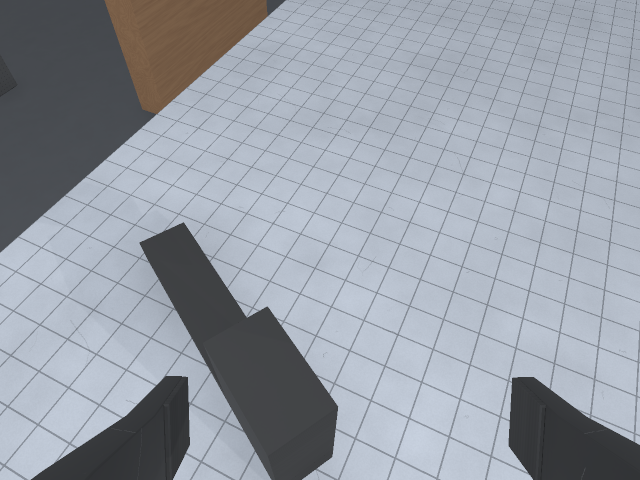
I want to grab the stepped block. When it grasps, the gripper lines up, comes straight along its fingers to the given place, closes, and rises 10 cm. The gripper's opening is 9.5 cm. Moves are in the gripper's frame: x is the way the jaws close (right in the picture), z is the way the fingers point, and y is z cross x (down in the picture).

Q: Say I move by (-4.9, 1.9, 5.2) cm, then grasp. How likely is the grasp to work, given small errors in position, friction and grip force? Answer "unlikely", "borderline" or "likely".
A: borderline
